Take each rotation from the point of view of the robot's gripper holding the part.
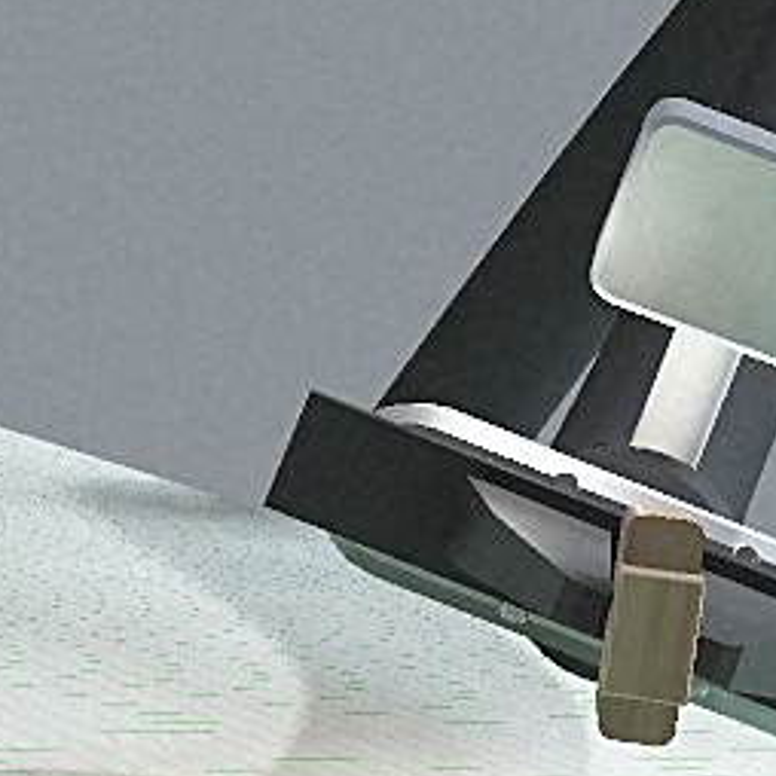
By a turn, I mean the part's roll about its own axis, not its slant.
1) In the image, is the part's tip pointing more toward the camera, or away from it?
toward

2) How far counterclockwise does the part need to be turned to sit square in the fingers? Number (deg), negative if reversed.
13
